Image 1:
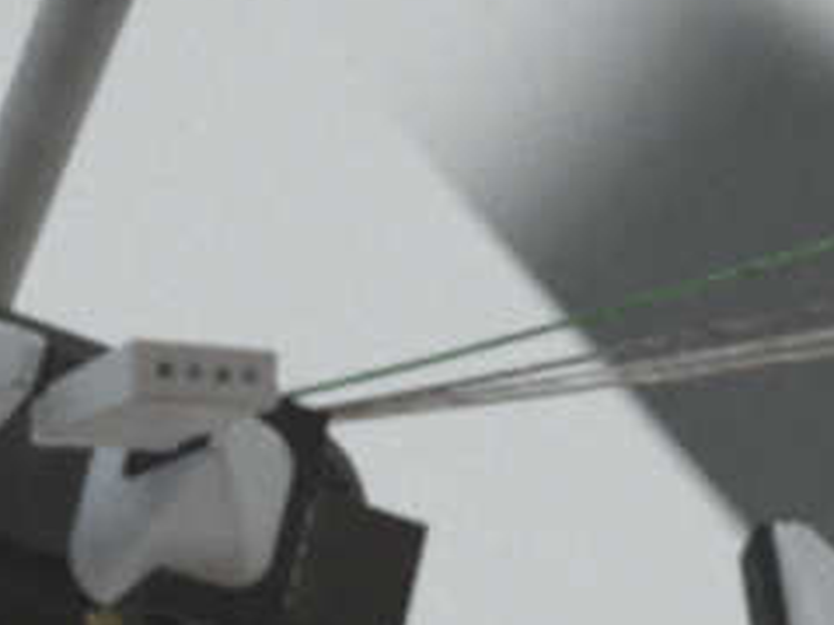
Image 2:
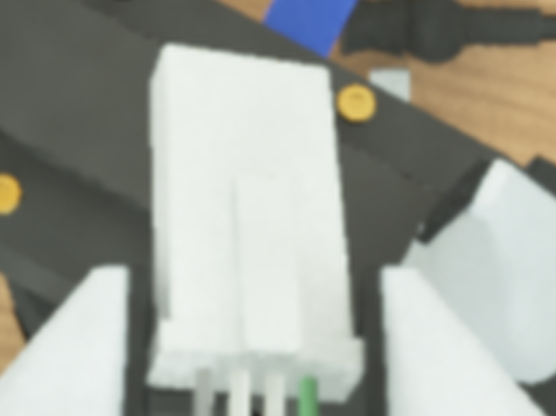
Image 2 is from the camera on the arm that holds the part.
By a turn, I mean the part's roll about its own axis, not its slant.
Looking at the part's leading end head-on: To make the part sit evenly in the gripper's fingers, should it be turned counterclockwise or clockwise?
Clockwise

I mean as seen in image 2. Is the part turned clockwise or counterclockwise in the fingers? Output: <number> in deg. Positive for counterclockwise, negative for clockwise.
-16

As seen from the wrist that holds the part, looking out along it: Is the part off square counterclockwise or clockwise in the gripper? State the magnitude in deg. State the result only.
16° clockwise

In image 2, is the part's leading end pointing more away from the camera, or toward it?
Away

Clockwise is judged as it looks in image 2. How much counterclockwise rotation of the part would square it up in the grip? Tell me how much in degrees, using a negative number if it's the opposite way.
16
